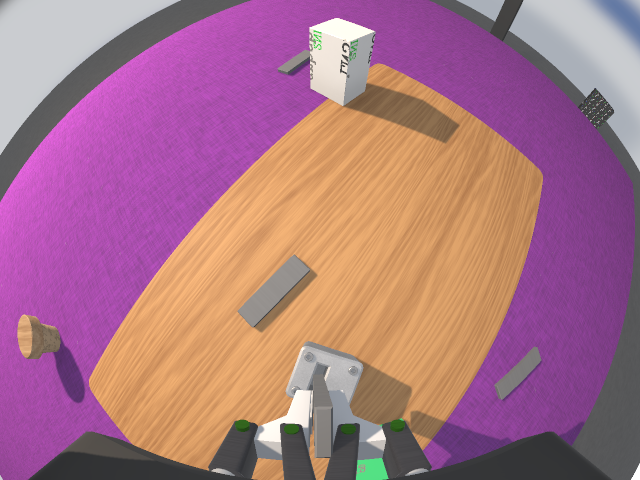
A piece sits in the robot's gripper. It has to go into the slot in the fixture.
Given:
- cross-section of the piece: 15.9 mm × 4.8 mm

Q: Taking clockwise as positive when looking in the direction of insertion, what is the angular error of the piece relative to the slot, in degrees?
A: -19°

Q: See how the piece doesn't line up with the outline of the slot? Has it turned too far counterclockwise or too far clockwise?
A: counterclockwise

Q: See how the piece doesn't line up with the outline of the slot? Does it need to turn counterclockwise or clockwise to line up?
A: clockwise

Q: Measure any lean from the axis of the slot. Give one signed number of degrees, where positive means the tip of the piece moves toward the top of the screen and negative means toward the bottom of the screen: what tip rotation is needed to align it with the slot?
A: 3
